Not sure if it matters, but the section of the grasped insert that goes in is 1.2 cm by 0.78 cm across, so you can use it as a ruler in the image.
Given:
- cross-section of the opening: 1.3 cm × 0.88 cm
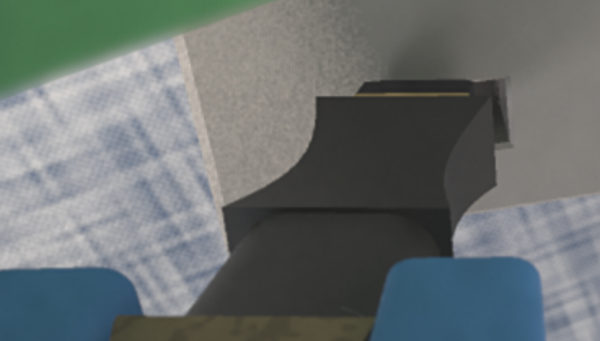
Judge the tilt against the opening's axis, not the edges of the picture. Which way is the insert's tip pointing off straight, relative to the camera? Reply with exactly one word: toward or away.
away

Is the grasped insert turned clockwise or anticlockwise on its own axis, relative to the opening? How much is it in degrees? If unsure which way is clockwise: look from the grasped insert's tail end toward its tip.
1° clockwise

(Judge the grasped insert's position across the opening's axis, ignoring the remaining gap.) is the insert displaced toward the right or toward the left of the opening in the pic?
toward the left

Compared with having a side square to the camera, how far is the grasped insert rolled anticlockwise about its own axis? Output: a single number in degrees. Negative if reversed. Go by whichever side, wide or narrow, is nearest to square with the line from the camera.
30

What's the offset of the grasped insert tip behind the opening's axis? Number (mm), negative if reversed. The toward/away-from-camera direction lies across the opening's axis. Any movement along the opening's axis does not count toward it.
-4

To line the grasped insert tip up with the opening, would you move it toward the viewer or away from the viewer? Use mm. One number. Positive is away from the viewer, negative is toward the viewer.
4

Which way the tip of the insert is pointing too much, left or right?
It points too much to the right.

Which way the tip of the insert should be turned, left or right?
It should be turned to the left.
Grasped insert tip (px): [427, 104]
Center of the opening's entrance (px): [453, 120]
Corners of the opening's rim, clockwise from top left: [392, 95], [505, 80], [510, 144], [401, 160]
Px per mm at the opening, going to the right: 8.7
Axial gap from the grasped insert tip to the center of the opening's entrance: 2 mm
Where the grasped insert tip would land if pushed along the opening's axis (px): [426, 96]
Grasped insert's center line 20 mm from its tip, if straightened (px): [440, 211]
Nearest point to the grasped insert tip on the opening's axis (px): [454, 127]
